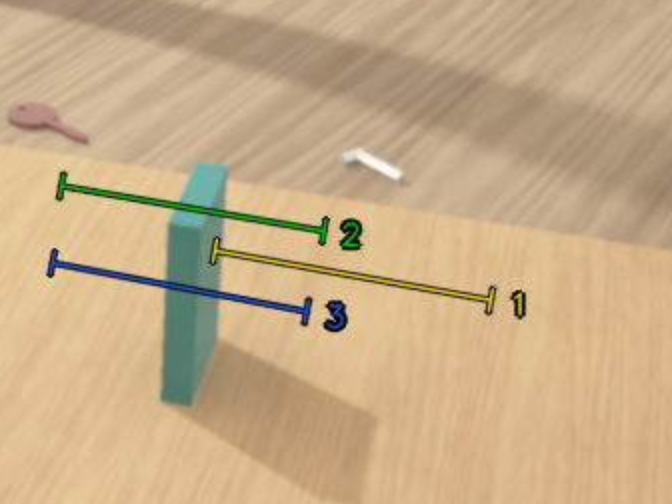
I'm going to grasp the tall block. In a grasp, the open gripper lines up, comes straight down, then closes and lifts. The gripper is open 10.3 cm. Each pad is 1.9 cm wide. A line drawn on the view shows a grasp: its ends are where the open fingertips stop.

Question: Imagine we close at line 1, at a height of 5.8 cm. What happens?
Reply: A finger hits the tall block on the way in.
